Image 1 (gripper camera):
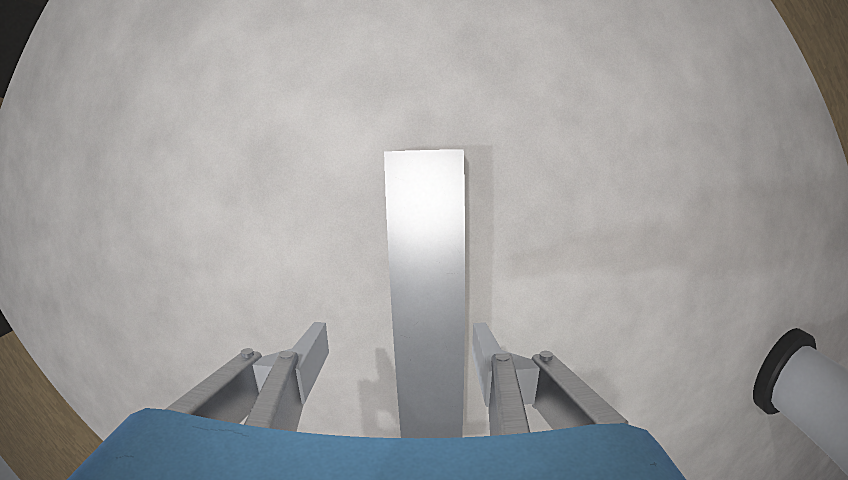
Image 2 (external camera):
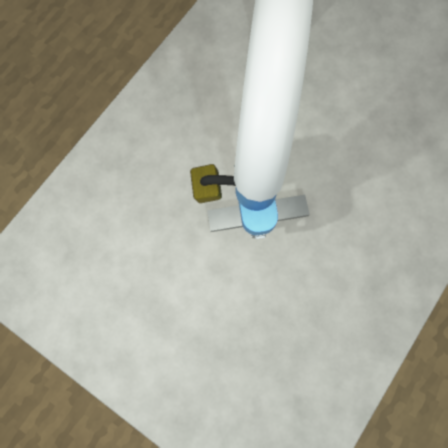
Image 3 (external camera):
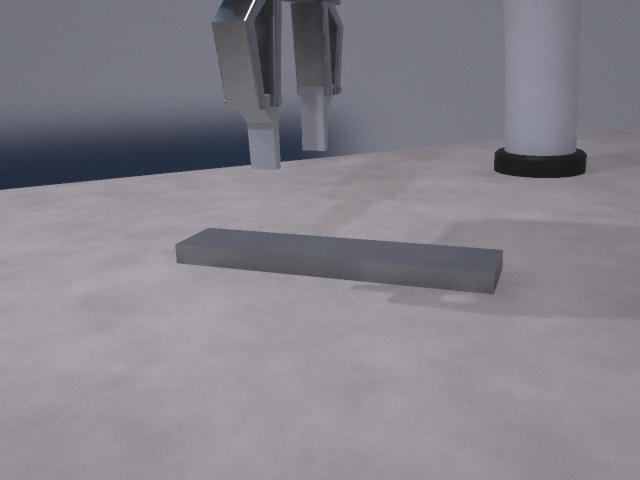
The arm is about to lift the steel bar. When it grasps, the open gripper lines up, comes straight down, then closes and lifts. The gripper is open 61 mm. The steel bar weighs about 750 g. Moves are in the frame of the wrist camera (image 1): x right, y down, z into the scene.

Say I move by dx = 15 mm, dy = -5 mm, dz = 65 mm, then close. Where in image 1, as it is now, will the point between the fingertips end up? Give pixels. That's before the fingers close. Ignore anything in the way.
[431, 302]

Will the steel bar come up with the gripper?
Yes

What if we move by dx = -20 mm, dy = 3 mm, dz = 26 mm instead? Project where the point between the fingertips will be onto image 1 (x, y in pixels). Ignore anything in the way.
[362, 331]

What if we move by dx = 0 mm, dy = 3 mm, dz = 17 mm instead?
[401, 337]

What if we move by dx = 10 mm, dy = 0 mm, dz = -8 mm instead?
[422, 345]

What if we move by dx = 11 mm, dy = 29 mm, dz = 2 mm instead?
[425, 401]

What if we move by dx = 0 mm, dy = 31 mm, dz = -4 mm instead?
[399, 410]

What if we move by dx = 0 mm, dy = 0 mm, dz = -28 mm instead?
[393, 360]

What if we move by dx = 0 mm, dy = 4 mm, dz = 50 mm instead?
[405, 323]
